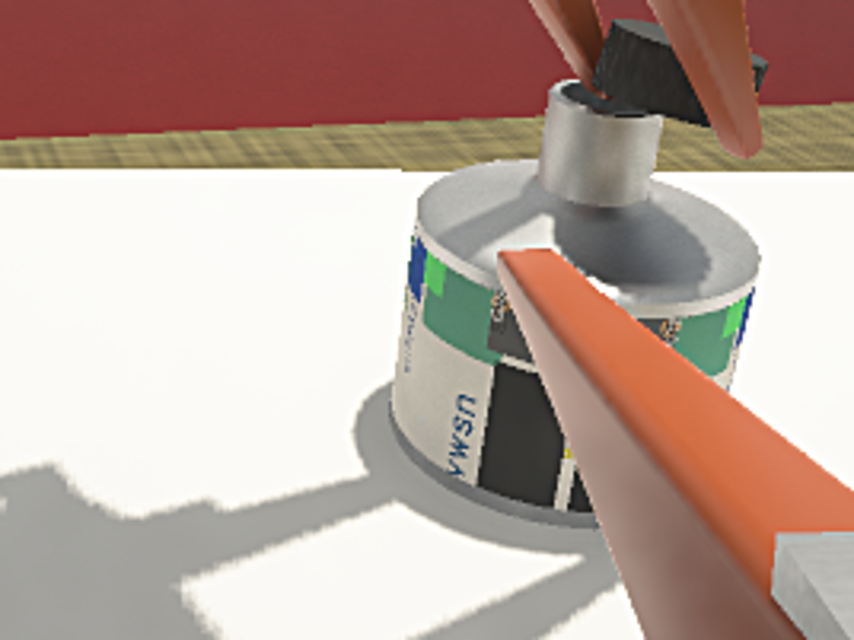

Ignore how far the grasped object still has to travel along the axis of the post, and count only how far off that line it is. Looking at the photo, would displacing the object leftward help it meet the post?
Yes
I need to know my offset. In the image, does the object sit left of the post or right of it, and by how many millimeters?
Right of it, 11.3 mm
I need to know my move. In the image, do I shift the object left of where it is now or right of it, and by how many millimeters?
Left of it, 11.3 mm
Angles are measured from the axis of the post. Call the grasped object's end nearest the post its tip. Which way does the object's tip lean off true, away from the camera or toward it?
Toward
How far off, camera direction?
10.3 mm too close to the camera.
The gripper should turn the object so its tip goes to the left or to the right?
So the tip goes to the right.
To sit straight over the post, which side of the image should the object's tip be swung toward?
Right
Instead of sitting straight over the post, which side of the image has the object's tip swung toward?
Left
